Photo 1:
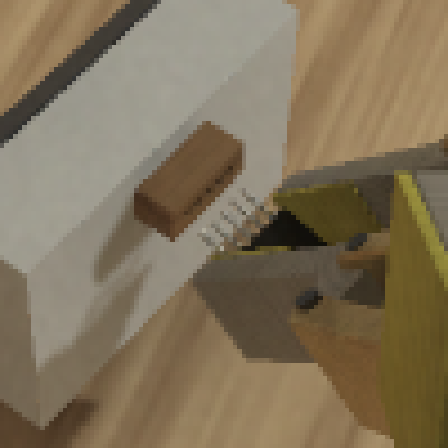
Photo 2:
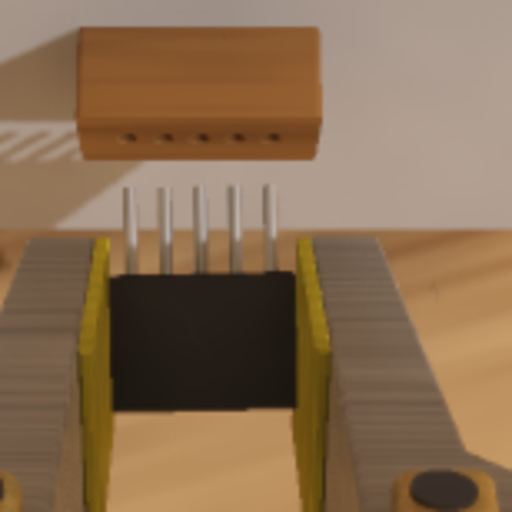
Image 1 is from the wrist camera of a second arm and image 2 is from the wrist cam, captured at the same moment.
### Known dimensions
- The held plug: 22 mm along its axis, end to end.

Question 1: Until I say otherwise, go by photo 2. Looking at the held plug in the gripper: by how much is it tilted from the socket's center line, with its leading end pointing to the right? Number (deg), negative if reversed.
-1.1

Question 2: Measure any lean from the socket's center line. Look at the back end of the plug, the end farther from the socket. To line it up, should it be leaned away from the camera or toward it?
Toward it

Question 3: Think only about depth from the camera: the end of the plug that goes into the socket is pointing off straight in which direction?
Toward the camera

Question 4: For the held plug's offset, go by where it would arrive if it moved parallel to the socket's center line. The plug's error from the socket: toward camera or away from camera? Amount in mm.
Away from camera, 3.8 mm.
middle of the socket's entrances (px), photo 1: [208, 192]
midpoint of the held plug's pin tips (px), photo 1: [221, 211]
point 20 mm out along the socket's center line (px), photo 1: [289, 241]
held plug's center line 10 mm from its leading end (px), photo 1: [258, 243]
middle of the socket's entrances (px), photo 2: [198, 139]
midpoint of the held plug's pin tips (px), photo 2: [199, 186]
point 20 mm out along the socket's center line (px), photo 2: [199, 333]
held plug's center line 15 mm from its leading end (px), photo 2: [203, 337]
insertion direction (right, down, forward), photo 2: [0.00, -0.95, 0.31]
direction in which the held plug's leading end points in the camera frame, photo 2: [-0.02, -1.00, -0.02]
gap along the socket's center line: 3.4 mm
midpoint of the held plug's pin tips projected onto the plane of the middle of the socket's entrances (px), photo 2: [199, 155]
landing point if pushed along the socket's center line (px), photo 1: [208, 203]

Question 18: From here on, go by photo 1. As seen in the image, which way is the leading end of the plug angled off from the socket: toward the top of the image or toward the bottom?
top
